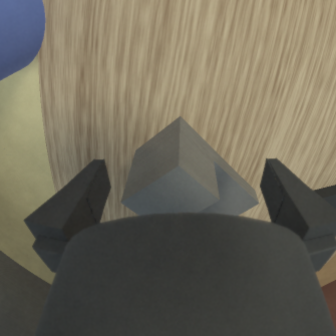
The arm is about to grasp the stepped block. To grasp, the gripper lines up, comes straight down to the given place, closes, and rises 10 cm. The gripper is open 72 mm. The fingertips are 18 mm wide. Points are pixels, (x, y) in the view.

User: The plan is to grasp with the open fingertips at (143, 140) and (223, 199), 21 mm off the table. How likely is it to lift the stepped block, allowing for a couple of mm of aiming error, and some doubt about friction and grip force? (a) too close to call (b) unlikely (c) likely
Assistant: c
